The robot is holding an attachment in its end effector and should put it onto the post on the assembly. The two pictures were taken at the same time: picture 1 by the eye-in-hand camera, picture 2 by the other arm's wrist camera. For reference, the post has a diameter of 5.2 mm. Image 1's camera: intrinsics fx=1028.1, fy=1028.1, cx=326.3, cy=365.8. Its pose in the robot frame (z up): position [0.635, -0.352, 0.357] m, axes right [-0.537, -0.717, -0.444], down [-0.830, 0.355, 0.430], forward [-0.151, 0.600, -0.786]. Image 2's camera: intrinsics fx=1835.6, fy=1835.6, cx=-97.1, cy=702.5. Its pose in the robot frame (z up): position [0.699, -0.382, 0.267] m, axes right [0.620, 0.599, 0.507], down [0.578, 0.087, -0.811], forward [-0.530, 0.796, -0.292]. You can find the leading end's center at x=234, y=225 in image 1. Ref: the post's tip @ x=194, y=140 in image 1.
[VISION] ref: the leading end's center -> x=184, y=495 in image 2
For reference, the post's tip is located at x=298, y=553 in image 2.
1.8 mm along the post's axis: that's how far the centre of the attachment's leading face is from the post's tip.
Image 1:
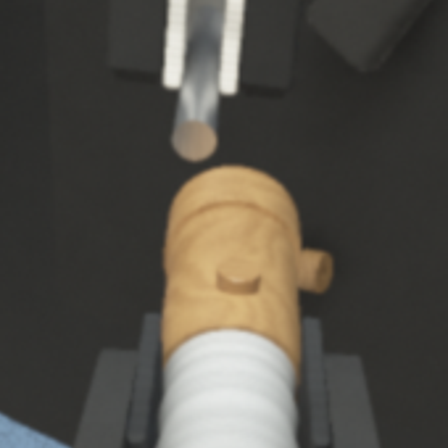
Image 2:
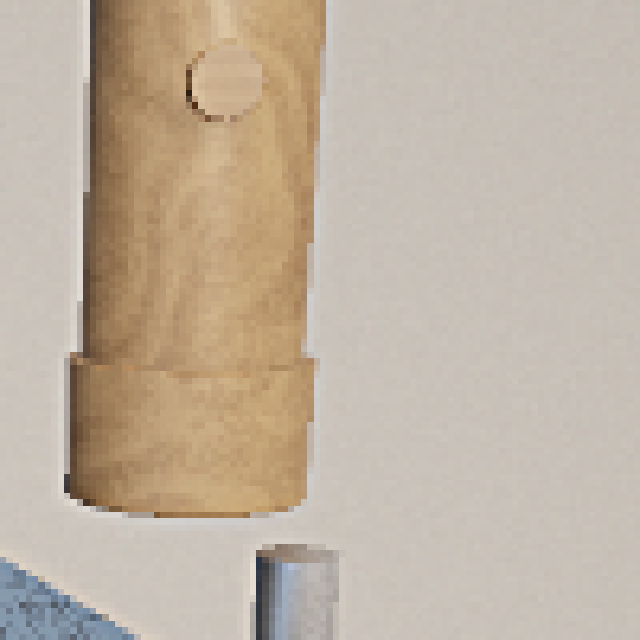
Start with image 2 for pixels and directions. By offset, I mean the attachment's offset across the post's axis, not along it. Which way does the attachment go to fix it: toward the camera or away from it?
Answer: Toward the camera, 8.9 mm.

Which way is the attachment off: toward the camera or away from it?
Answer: Away from the camera, 8.9 mm.

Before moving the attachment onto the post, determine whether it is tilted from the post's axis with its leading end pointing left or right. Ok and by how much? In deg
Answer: 0°
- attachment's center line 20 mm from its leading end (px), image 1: x=231, y=309
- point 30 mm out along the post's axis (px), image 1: x=180, y=262
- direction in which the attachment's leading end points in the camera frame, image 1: [-0.06, -0.58, 0.81]
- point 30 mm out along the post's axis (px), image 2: x=332, y=54
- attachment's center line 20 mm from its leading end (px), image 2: x=198, y=193
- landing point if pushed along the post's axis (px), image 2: x=183, y=520
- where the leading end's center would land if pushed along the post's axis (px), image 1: x=234, y=219
